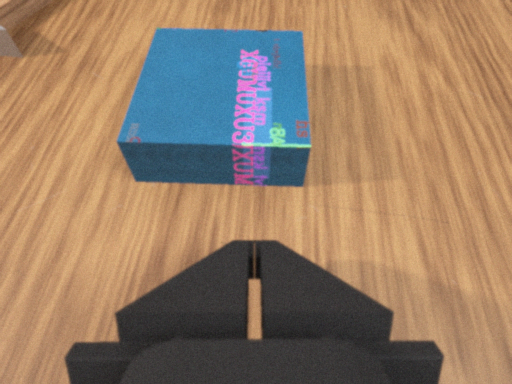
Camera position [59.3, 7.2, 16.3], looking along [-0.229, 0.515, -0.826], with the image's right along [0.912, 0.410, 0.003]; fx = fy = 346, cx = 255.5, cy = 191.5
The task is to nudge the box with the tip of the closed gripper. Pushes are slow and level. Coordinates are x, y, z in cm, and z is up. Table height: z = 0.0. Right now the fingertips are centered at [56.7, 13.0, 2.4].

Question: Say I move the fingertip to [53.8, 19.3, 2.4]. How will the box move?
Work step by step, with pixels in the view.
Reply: The push goes from [254, 250] to [253, 133].
In the view, it goes mostly up.
The center of mass is at [224, 101]. Projected to the push's height, it's at [223, 92].
The push's line passes right of the center of mass.
Pushing up, right of the center of mass, turns it counterclockwise.
Answer: It slides, and turns counterclockwise by about 5° (seen from above).
